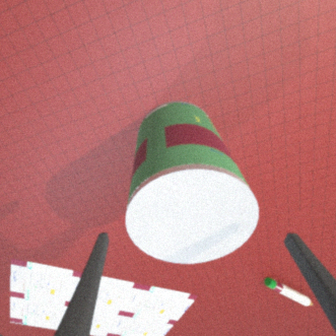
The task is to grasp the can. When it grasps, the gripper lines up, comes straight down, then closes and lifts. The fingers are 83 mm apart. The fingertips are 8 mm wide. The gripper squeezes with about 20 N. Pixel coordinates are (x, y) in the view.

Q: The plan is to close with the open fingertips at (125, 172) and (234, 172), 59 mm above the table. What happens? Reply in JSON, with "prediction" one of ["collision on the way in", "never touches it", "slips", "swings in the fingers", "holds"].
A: {"prediction": "holds"}
